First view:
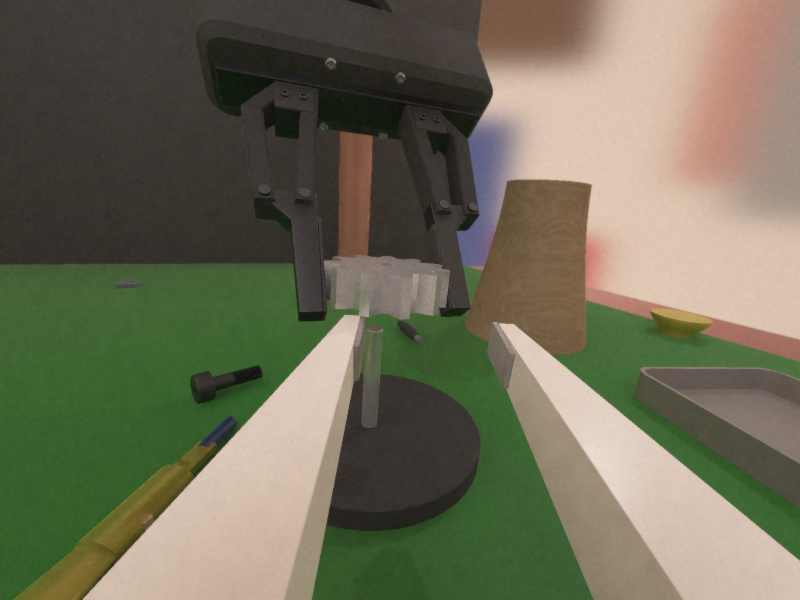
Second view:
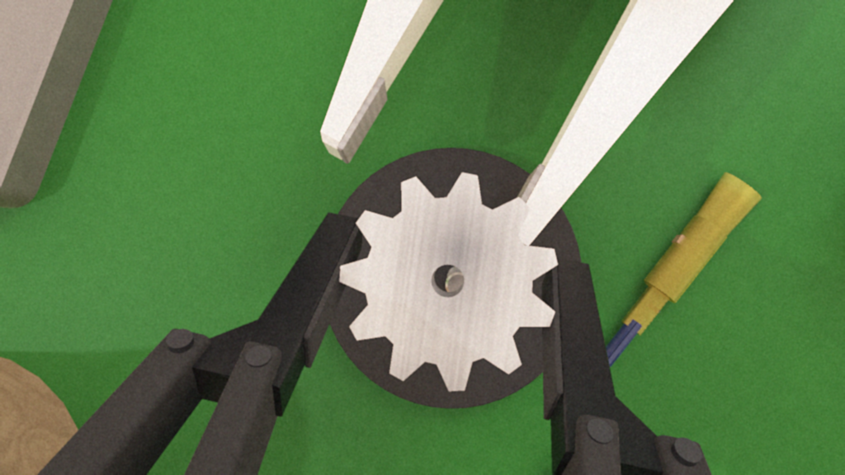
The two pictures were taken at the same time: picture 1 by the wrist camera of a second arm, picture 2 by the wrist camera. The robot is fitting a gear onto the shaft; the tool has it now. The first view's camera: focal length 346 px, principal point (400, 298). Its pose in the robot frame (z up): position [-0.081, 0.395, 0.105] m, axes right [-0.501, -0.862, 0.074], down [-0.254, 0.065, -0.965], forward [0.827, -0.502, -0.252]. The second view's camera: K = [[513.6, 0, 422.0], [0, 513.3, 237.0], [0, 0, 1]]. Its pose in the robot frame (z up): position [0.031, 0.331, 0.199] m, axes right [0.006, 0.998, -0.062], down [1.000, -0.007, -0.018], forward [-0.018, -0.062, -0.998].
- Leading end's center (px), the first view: (385, 299)
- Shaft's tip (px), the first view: (374, 328)
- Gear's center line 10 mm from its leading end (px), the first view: (386, 275)
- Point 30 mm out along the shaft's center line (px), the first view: (378, 257)
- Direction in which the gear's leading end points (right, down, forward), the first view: [-0.08, 0.96, 0.25]
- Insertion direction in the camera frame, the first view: [-0.07, 0.96, 0.25]
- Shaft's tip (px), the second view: (458, 285)
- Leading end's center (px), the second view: (448, 277)
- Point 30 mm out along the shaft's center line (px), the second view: (459, 295)
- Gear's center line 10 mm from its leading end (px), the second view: (448, 279)
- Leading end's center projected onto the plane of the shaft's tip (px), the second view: (449, 274)
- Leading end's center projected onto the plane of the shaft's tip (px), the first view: (383, 330)

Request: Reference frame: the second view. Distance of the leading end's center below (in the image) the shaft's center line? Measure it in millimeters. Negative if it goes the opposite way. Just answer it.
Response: -3.0

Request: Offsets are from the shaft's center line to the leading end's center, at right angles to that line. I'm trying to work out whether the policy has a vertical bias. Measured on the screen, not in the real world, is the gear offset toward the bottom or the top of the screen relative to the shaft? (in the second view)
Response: Top

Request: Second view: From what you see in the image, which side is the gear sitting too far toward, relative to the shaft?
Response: The left

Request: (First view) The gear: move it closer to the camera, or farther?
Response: Farther

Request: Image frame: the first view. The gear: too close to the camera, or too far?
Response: Too close
